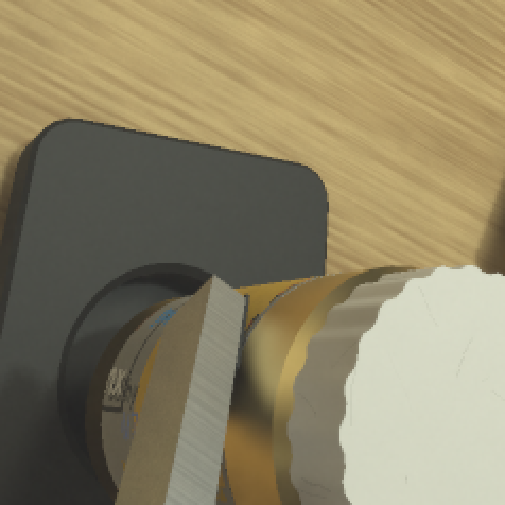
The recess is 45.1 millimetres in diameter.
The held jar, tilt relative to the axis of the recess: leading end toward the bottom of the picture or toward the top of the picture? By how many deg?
up, 0.7 degrees

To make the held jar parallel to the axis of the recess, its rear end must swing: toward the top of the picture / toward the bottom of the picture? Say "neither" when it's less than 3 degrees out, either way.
neither

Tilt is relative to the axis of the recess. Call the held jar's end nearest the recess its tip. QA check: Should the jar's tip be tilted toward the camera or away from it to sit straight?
The tip should be tilted 2.3° away from the camera.

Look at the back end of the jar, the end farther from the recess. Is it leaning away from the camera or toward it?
Away
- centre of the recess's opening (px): (166, 376)
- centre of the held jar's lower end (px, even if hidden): (184, 407)
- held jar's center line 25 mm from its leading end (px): (238, 412)
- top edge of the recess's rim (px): (175, 272)
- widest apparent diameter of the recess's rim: 220 px
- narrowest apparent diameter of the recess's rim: 188 px
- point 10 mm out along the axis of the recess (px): (183, 376)
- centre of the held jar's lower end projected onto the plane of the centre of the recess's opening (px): (160, 405)
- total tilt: 2.4 degrees
